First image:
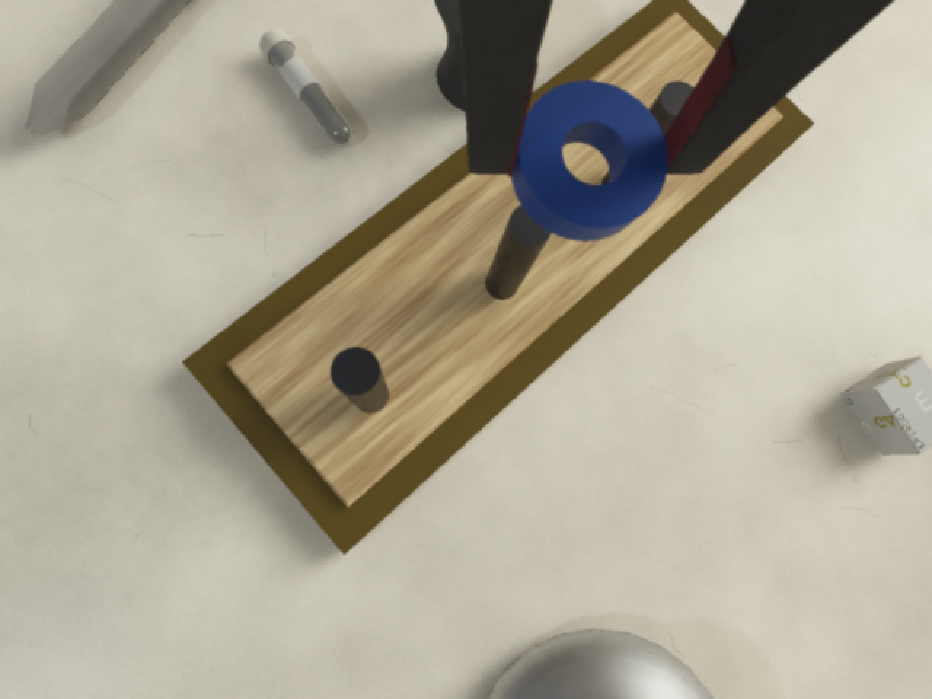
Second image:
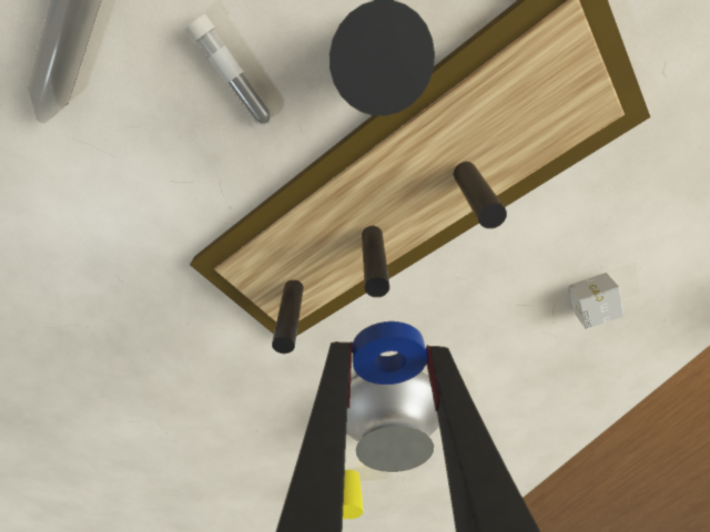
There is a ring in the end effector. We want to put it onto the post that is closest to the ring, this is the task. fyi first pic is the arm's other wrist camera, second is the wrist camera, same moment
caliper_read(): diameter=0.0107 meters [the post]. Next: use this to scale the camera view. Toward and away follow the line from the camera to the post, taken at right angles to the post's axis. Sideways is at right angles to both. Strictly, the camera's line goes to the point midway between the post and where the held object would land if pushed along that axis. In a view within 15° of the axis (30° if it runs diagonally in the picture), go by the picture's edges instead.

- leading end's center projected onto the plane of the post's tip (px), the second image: (382, 294)
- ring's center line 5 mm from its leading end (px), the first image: (589, 159)
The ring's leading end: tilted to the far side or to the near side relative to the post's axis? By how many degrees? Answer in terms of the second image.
5° to the near side
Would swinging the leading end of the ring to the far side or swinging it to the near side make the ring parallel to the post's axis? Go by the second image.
far side
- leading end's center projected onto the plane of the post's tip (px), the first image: (542, 238)
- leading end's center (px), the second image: (387, 345)
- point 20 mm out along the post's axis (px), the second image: (380, 319)
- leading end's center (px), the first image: (580, 172)
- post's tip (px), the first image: (531, 223)
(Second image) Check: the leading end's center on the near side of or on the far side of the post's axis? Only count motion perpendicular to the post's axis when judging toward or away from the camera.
far side
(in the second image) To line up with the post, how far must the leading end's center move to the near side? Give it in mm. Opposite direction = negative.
3.9
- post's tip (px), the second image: (377, 287)
